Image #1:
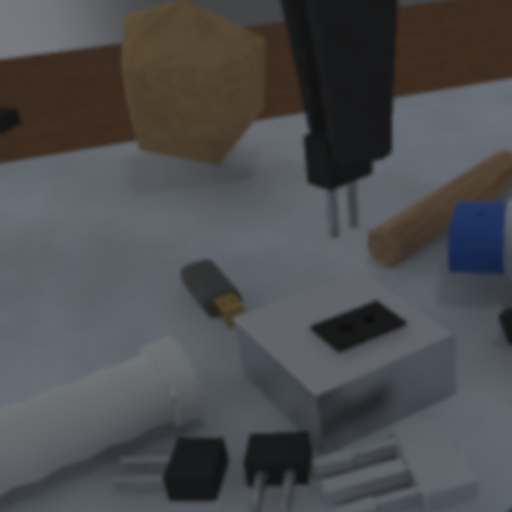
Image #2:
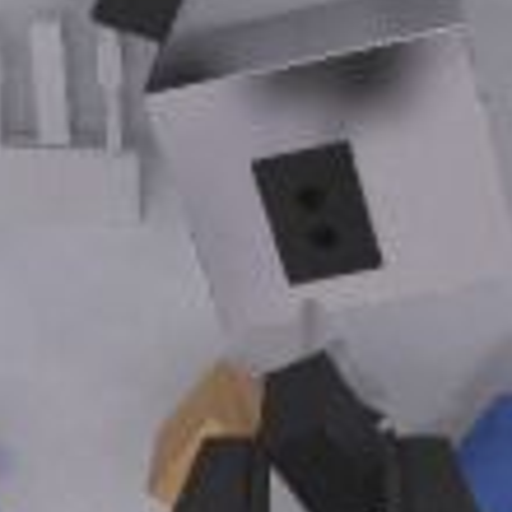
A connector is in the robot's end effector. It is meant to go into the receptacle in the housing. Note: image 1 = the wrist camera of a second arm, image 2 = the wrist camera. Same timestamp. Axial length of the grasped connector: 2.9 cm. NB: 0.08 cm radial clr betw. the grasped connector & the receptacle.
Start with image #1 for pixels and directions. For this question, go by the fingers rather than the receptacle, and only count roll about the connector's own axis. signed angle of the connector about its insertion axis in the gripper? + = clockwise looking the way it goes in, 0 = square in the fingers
-28°
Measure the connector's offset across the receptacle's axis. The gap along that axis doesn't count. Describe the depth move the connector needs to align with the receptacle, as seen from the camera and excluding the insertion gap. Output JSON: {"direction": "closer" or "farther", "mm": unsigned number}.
{"direction": "closer", "mm": 1.3}
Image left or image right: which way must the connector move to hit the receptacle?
Image right
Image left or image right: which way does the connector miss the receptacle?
Image left
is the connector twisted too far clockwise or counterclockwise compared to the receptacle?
counterclockwise
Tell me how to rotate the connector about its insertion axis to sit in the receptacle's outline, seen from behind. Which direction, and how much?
Clockwise, 14 degrees
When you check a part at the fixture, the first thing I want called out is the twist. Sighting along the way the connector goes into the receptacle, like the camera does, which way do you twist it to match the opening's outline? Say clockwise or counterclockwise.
clockwise
